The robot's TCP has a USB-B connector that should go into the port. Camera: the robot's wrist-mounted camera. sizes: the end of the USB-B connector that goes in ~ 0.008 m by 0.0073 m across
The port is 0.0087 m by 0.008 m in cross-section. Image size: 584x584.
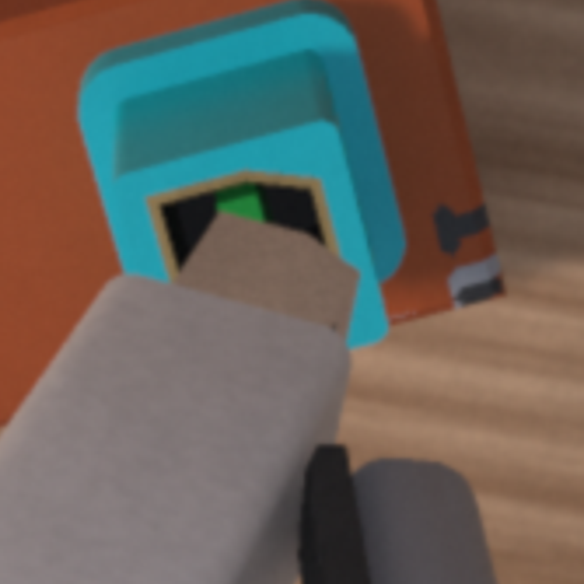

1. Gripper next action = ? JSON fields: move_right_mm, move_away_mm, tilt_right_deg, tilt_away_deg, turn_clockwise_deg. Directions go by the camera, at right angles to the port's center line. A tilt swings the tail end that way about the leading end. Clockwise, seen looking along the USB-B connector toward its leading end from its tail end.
{"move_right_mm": -1.2, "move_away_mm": 2.7, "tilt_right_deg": 18, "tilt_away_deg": -4, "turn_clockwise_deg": -25}
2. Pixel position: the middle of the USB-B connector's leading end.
(280, 300)
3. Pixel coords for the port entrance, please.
(252, 259)
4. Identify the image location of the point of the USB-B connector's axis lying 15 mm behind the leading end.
(194, 447)
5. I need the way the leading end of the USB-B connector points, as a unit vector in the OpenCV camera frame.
[0.31, -0.52, 0.79]
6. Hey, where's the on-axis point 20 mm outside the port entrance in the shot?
(269, 408)
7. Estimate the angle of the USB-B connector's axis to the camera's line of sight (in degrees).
30
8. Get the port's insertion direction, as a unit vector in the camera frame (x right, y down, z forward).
[0.01, -0.46, 0.89]
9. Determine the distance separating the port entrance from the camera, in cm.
15.9 cm
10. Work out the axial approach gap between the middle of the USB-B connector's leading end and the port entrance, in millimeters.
13.2
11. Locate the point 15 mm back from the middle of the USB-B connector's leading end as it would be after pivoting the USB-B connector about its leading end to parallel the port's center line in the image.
(296, 423)
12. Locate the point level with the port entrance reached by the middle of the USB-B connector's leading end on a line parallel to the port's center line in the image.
(268, 209)
